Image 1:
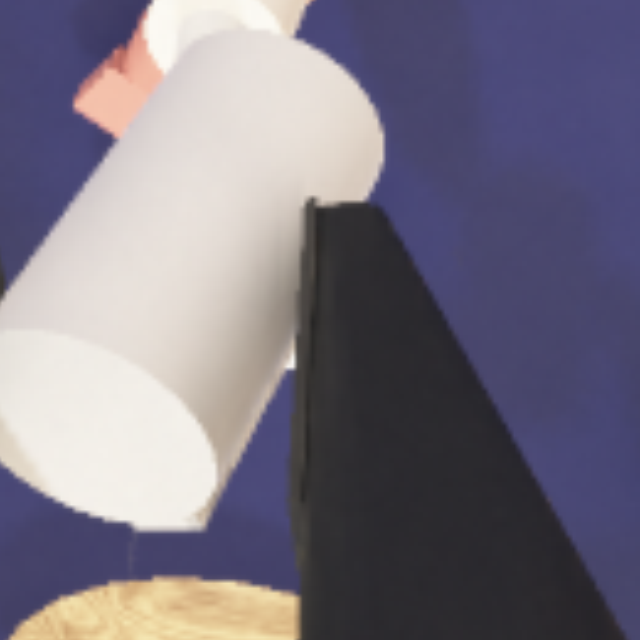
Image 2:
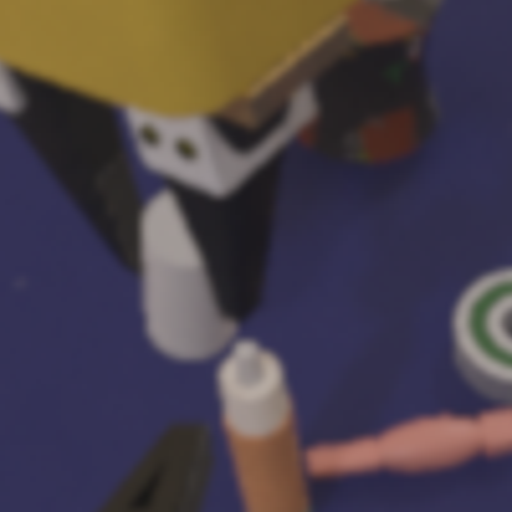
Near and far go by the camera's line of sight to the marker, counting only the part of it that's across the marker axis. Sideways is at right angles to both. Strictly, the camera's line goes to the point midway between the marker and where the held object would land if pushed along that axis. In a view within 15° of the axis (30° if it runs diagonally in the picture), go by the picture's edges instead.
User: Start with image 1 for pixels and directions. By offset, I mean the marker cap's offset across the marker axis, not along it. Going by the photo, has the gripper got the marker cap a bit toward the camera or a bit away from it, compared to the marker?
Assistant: A bit toward the camera, 7.9 mm.

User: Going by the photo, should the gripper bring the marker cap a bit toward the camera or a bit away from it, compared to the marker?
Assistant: A bit away from the camera, 7.9 mm.

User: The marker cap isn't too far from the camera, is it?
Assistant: No, it isn't.

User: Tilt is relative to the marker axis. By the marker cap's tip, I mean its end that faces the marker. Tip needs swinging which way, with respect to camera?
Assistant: Away from the camera.

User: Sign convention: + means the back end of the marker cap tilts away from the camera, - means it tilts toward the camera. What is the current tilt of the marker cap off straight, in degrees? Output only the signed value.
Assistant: +4.7

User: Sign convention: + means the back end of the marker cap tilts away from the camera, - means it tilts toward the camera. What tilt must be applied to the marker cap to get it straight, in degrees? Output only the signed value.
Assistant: -4.7

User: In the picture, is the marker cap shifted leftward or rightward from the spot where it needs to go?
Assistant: It's shifted rightward.

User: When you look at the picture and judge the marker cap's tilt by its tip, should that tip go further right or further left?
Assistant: The tip should go further left.

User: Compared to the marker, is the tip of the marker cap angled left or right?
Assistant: Right.
